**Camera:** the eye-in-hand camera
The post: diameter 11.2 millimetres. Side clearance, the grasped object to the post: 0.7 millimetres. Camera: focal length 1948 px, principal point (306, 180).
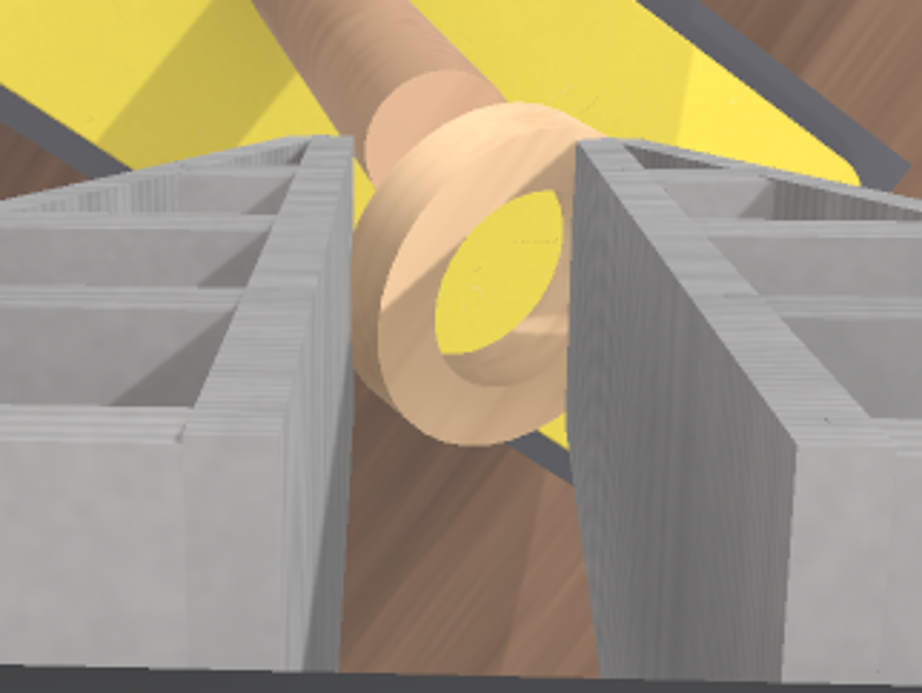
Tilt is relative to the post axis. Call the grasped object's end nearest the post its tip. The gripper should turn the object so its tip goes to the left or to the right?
So the tip goes to the right.

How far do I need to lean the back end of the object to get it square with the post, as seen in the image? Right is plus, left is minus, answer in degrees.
-20°

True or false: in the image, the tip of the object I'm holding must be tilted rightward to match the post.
True

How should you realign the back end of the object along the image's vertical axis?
Tilt it up

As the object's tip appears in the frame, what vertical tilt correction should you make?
Tip tilted down

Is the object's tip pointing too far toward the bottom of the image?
No

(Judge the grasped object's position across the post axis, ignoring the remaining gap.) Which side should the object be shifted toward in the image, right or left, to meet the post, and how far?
Right, 3.4 mm

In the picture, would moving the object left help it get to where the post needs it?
No

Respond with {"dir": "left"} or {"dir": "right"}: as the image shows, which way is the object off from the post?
{"dir": "left"}
